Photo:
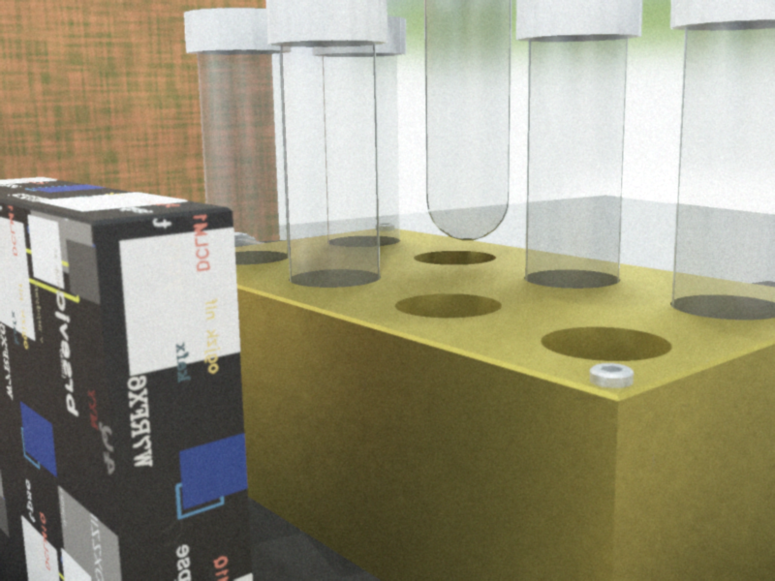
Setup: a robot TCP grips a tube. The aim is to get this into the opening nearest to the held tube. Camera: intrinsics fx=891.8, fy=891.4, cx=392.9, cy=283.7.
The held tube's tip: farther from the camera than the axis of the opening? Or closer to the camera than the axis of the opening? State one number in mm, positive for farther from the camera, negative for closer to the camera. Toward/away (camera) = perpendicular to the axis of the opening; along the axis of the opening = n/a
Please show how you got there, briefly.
Tip at [467, 239], opening at [454, 257]
Gap along the axis ≈ 5.9 mm
Pushed straight in, it lands at [467, 259]
Its miss has a component of 2.5 px closer to the camera
Scale that way ≈ 0.62 px/mm
Offset = 2.5 / 0.62 = 4.0 mm
Answer: -4.0

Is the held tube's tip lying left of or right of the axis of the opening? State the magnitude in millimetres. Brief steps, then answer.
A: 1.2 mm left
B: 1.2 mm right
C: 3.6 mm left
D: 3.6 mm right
Tip at [467, 239], opening at [454, 257]
Gap along the axis ≈ 5.9 mm
Pushed straight in, it lands at [467, 259]
Its miss has a component of 12.7 px right
Scale that way ≈ 3.49 px/mm
Offset = 12.7 / 3.49 = 3.6 mm
Answer: D

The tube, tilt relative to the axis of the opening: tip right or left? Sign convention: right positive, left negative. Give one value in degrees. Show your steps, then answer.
Tip at [467, 239]
50 mm back along its center line: [467, 58]
If it were straight, that would be at [467, 58]
The difference has a component of 0.0 px right
At about 3.68 px/mm, that's 0.0 / 3.68 = 0.0 mm
Its back end leans asin(0.0 / 50) = 0° that way
Answer: 0

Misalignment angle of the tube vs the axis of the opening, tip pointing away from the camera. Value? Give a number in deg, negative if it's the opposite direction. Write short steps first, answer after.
If it were straight, the tube would be seen about 81° from end-on
It's seen about 81° from end-on
Its back end leans 81 - 81 = 0°
Answer: 0

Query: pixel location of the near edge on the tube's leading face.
[467, 240]

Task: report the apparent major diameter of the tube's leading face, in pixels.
16 px

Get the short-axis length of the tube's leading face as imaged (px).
3 px

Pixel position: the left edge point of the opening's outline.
[413, 257]

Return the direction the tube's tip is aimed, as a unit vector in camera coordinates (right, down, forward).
[0.02, 0.98, 0.20]

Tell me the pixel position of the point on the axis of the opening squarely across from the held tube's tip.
[454, 237]

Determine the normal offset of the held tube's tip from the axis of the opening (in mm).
5.5 mm
